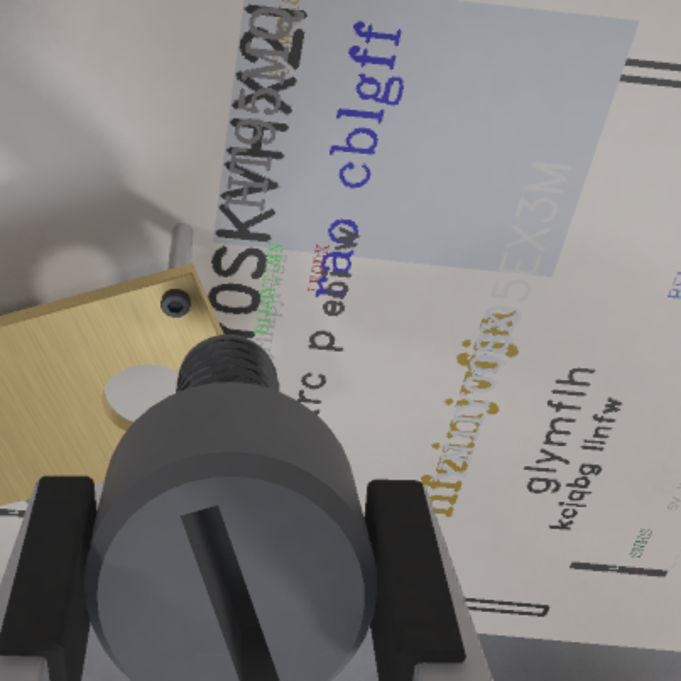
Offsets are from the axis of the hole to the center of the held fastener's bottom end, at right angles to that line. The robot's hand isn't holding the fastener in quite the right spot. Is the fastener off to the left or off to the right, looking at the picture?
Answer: It's off to the right.
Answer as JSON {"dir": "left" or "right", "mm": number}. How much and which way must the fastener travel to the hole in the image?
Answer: {"dir": "left", "mm": 15.4}
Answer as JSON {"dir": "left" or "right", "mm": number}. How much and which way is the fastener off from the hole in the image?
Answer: {"dir": "right", "mm": 15.4}
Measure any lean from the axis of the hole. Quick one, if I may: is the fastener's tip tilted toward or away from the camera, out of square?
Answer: Away
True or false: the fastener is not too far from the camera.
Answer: True
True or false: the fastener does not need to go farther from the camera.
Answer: False
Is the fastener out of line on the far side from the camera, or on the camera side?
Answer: On the camera side, 20.8 mm.
